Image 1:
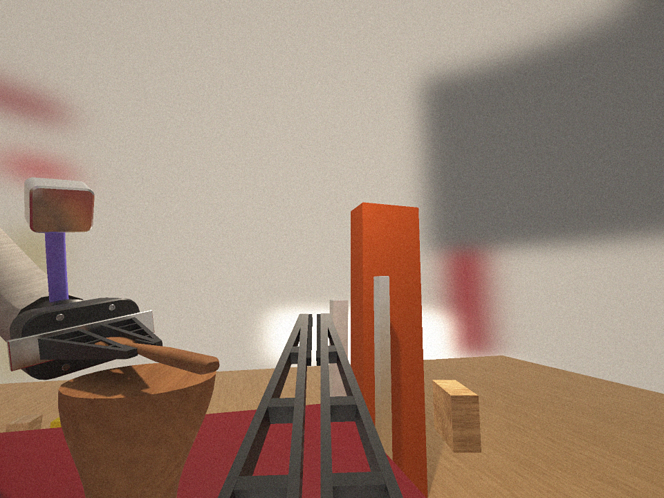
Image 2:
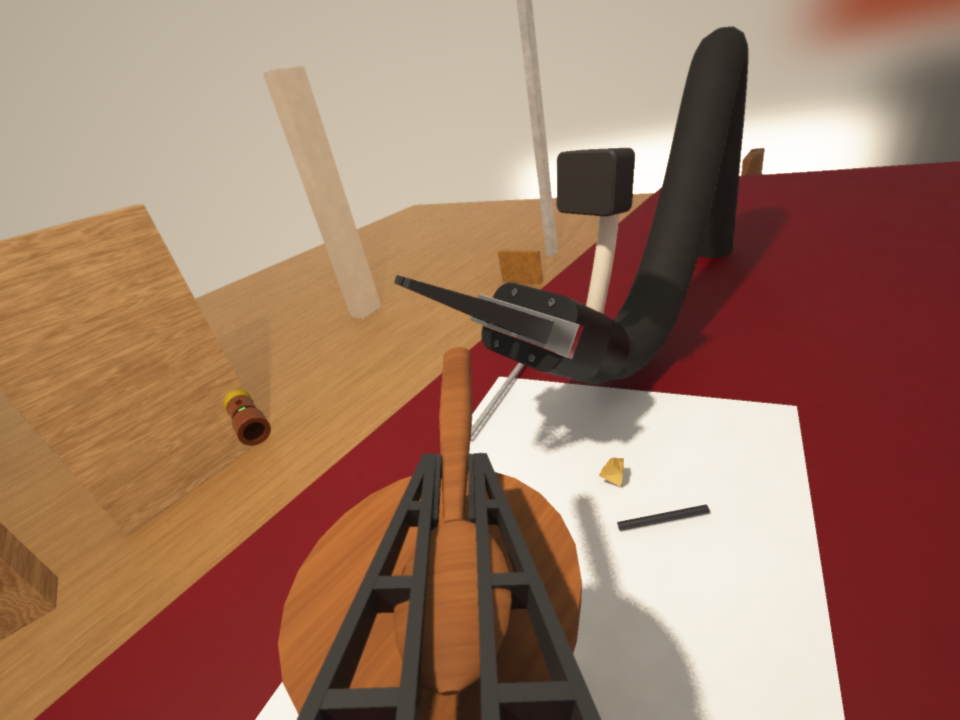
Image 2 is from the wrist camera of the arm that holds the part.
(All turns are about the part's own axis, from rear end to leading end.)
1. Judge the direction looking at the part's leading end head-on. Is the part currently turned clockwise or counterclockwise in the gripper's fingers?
Clockwise
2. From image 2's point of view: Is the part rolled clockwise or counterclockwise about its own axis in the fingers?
Counterclockwise
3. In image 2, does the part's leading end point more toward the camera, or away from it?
Away
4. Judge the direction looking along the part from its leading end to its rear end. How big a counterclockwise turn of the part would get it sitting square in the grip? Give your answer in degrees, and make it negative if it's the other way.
11
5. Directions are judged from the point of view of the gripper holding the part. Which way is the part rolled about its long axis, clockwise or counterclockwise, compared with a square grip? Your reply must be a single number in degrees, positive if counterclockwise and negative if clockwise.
11
